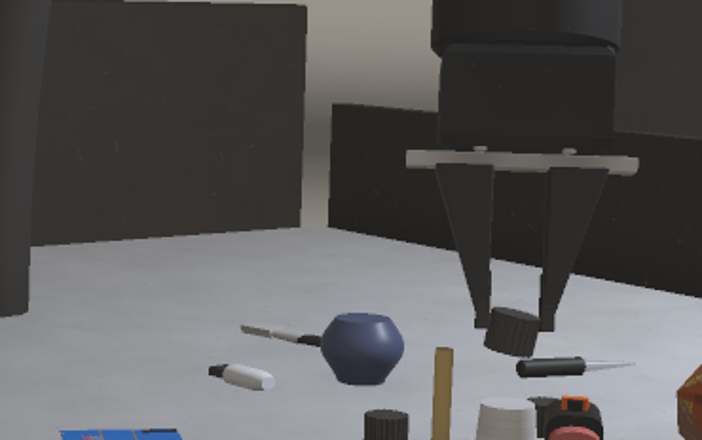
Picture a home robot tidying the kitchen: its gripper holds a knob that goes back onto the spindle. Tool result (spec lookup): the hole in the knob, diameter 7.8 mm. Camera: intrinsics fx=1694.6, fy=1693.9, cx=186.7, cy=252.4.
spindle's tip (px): [444, 348]
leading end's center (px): [507, 350]
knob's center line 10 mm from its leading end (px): [513, 326]
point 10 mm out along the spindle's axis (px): [445, 324]
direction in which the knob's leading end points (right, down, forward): [-0.20, 0.97, 0.16]
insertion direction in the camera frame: [-0.02, 0.99, 0.15]
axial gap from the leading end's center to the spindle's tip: 2.0 mm
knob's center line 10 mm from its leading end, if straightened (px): [509, 326]
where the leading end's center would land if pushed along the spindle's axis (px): [507, 355]
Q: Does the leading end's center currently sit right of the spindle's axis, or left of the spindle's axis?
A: right
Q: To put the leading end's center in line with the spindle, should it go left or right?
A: left
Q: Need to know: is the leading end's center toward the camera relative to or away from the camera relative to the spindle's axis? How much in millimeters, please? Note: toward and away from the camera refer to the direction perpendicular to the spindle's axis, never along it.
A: Can't tell exactly from this view: somewhere between 20.0 mm toward and 4.0 mm toward. A closer look or another angle would help.
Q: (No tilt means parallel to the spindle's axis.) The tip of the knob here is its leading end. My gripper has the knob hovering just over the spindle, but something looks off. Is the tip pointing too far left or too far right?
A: Too far left.
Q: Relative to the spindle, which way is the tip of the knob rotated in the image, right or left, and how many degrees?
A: Left, 10 degrees
